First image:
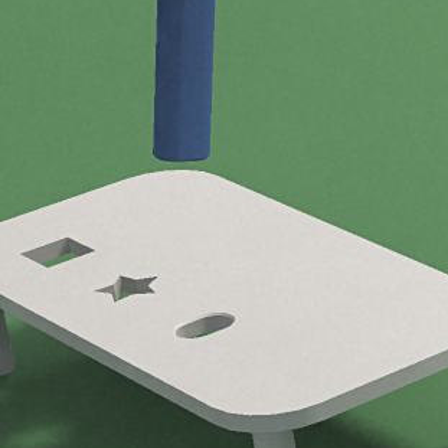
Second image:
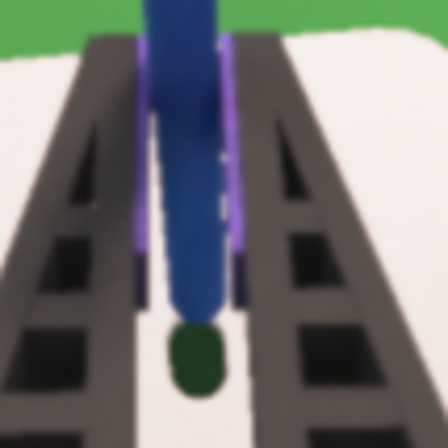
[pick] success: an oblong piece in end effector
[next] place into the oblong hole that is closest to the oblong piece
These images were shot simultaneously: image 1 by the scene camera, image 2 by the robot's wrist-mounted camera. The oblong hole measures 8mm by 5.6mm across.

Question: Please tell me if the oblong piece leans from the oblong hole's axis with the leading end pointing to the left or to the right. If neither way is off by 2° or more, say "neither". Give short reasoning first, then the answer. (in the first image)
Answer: Leading end at [181, 157]
10 mm back along its center line: [183, 80]
If it were straight, that would be at [168, 83]
The difference has a component of 15.8 px to the right
At about 8.03 px/mm, that's 15.8 / 8.03 = 2.0 mm
Its tail end leans asin(2.0 / 10) = 12° that way, so its leading end points to the left
Answer: left
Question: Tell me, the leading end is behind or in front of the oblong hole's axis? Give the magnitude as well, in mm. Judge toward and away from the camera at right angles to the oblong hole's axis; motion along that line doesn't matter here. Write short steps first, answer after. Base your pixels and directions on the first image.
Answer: The first image: leading end at [181, 157], oblong hole at [203, 325]
The second image: leading end at [197, 283], oblong hole at [197, 356]
Let g be the gap along the axis, d the offset away from the first image's camera, and s the offset to the right in the first image
s ≈ 0.8 mm
In the first image it looks 21.5 mm out along the axis: 0.92 g + 0.4 d = 21.5
In the second image it looks -0.1 mm across the axis (right is positive): -0.92 d + 0.38 s = -0.1
Solving: g = 23.2 mm, d = 0.4 mm
Answer: 0.4 mm behind
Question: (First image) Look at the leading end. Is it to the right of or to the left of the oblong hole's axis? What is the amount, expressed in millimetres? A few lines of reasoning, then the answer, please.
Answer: Leading end at [181, 157], oblong hole at [203, 325]
Gap along the axis ≈ 23.3 mm
Pushed straight in, it lands at [210, 322]
Its miss has a component of 6.5 px to the right
Scale that way ≈ 7.69 px/mm
Offset = 6.5 / 7.69 = 0.8 mm
Answer: 0.8 mm right
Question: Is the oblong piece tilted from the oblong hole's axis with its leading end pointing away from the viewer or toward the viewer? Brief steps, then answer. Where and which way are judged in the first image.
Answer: If it were straight, the oblong piece would be seen about 70° from end-on
It's seen about 77° from end-on
Its tail end leans 77 - 70 = 7° away from the viewer, so its leading end points toward the viewer
Answer: toward
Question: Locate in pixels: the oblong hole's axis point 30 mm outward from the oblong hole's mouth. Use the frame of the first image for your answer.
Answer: [166, 109]
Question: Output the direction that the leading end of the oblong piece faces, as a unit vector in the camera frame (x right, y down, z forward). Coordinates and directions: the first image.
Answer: [-0.10, 0.94, 0.34]
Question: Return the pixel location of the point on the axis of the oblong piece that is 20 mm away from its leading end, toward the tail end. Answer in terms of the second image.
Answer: [189, 159]
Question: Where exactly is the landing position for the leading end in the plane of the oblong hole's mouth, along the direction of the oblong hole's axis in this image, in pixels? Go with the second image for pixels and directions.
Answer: [196, 345]
